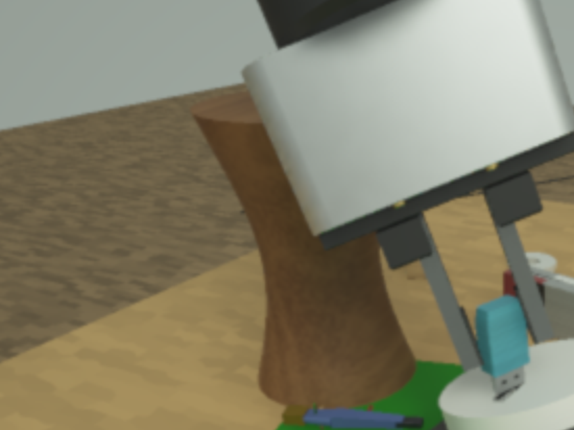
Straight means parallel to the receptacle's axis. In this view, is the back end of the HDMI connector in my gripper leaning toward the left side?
No
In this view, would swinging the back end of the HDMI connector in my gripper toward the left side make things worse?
No
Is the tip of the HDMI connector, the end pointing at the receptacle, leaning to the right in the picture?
No
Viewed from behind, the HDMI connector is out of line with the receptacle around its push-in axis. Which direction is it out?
Clockwise
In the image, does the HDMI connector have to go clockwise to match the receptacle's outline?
No.
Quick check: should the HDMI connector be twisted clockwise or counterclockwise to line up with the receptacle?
counterclockwise
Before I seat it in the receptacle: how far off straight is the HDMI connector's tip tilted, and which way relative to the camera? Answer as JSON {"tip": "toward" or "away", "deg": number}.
{"tip": "away", "deg": 8.9}
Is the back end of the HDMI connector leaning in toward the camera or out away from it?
toward
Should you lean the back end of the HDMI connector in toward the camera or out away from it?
away
